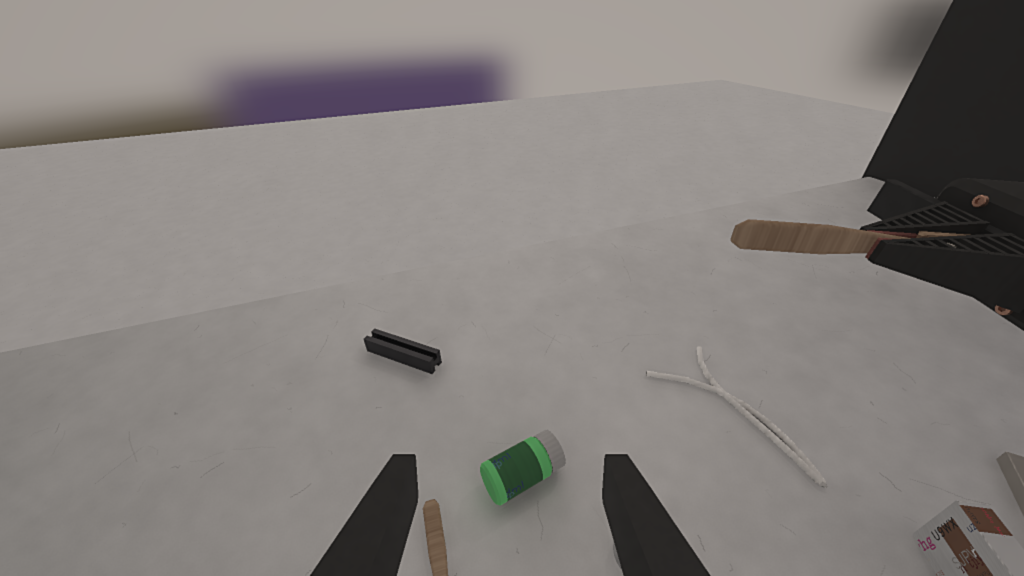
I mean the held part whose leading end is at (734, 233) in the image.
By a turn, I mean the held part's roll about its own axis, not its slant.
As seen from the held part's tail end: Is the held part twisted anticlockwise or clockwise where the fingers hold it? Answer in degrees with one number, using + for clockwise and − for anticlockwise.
8

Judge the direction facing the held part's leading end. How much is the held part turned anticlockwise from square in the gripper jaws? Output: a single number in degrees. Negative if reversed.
8
